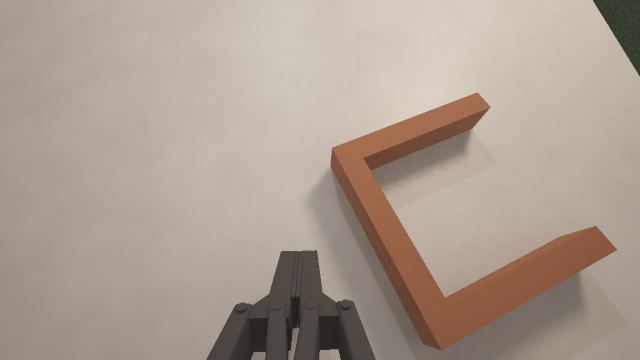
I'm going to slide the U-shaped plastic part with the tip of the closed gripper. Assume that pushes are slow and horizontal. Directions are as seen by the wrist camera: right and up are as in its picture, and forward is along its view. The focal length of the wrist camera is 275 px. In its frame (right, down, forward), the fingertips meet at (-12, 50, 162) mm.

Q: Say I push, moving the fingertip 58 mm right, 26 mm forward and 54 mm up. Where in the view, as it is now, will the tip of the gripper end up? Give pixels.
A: (388, 173)

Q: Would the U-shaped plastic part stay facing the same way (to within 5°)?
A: No.
